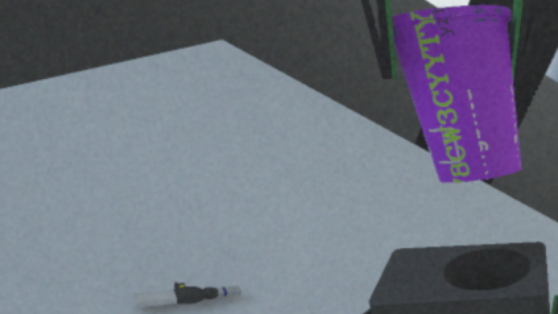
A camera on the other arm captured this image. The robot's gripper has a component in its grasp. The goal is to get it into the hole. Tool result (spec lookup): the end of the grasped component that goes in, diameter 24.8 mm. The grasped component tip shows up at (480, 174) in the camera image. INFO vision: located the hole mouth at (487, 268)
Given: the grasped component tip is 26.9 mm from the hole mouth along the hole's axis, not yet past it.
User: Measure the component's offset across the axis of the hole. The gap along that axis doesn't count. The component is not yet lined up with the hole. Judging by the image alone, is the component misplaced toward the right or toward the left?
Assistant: Toward the right
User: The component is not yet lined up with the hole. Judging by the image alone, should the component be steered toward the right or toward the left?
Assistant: Toward the left
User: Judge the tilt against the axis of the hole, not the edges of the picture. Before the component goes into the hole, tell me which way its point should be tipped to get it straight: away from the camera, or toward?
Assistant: Away
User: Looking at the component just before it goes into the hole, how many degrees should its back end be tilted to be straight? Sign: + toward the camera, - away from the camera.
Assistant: +11°
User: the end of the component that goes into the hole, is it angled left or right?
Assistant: right
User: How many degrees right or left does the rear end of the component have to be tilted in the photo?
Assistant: 5° right.
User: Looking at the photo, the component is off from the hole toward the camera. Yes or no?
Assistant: No
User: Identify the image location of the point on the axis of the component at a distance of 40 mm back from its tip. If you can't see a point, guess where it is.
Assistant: (449, 26)
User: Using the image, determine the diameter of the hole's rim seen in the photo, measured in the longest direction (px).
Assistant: 88 px
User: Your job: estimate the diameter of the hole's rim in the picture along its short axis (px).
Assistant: 41 px
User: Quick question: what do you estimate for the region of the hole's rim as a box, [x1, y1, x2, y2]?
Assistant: [442, 248, 530, 290]
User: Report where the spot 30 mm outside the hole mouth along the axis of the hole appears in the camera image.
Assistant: (475, 175)
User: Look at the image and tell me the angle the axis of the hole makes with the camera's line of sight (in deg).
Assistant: 62 degrees
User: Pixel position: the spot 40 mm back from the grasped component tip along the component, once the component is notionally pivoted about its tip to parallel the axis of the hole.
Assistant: (462, 24)
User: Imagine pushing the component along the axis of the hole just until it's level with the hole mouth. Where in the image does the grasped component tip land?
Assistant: (490, 253)
